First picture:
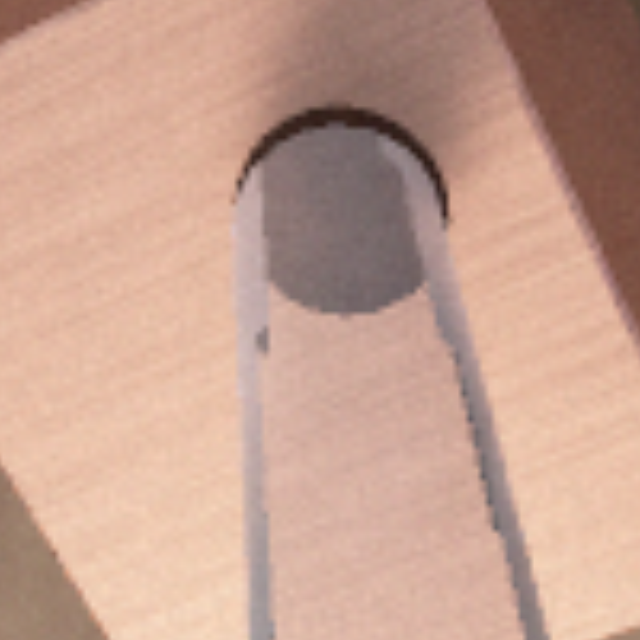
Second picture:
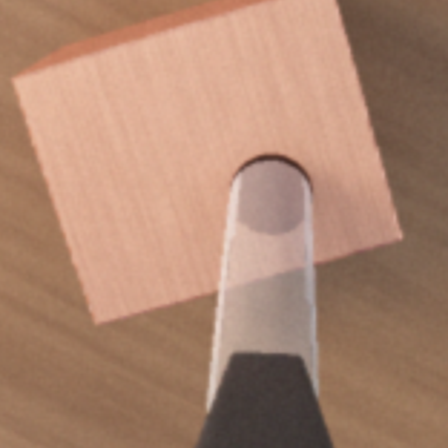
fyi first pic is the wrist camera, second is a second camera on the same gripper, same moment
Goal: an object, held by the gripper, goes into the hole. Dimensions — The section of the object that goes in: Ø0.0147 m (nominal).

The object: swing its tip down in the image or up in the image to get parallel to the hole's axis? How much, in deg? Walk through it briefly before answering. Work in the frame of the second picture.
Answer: Tip at (270, 195)
50 mm back along its center line: (265, 346)
If it were straight, that would be at (272, 280)
The difference has a component of 68.0 px down in the image
At about 6.7 px/mm, that's 68.0 / 6.7 = 10.1 mm
Its tail end leans asin(10.1 / 50) = 12° that way, so its tip points up in the image
Answer: 12° down
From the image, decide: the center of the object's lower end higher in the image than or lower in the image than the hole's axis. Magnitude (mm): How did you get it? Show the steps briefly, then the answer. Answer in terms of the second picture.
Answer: Tip at (270, 195), hole at (271, 194)
Gap along the axis ≈ 1.5 mm
Pushed straight in, it lands at (270, 193)
Its miss has a component of 1.1 px up in the image
Scale that way ≈ 5.32 px/mm
Offset = 1.1 / 5.32 = 0.2 mm
Answer: 0.2 mm higher
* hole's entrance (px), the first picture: (341, 213)
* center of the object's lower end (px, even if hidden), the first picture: (335, 223)
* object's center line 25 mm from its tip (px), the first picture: (356, 367)
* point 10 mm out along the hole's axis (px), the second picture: (271, 208)
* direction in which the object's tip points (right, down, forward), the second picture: [-0.02, -0.41, 0.91]
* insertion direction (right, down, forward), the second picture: [-0.05, -0.21, 0.98]
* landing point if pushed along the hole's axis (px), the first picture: (338, 216)
